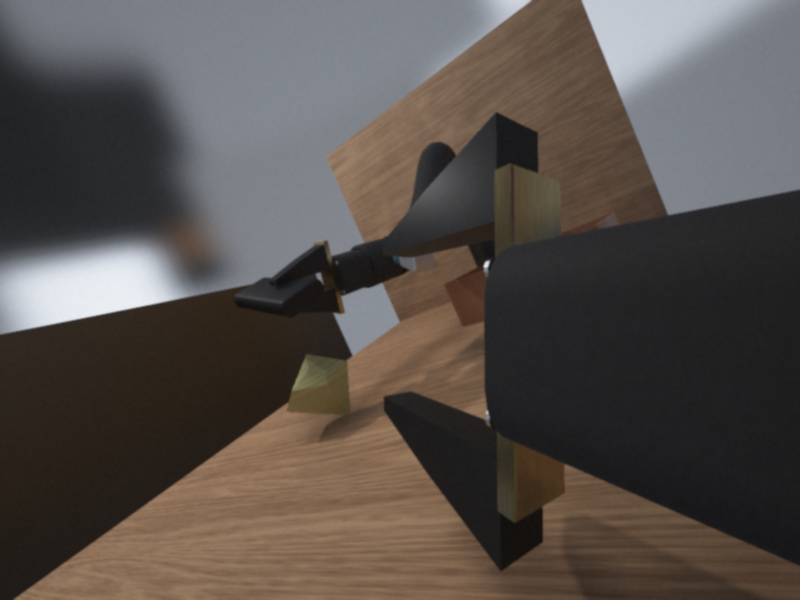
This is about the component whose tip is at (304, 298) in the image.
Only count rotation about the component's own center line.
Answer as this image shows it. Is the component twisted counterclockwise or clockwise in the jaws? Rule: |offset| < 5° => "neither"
Counterclockwise
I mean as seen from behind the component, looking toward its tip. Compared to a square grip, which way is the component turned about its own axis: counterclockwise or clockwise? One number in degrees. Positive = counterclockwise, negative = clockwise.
-16
